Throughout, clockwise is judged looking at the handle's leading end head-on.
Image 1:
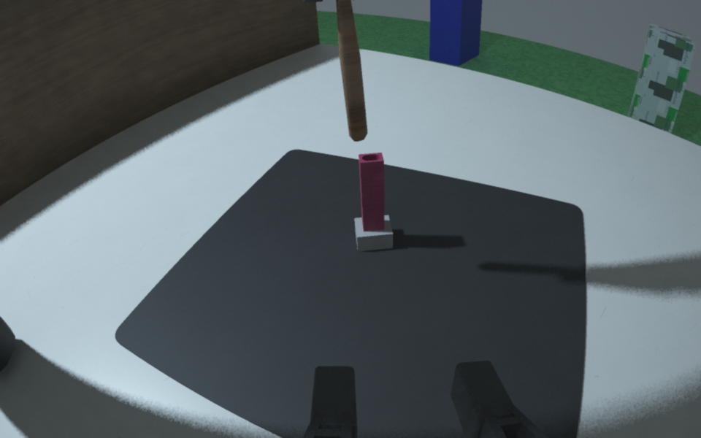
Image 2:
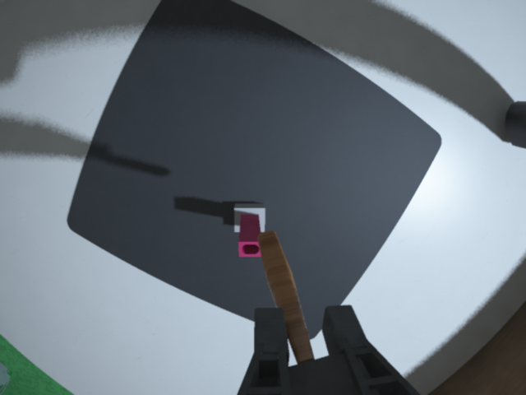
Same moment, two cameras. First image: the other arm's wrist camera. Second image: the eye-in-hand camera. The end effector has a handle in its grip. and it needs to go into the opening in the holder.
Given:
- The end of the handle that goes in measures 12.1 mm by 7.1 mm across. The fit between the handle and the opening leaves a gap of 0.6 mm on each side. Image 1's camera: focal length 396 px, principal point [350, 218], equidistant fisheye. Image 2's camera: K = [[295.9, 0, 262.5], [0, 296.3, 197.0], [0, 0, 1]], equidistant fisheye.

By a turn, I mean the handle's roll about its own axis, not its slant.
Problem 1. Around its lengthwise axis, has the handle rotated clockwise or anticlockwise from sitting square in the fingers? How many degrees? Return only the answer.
14 degrees clockwise
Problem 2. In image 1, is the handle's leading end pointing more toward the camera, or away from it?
away
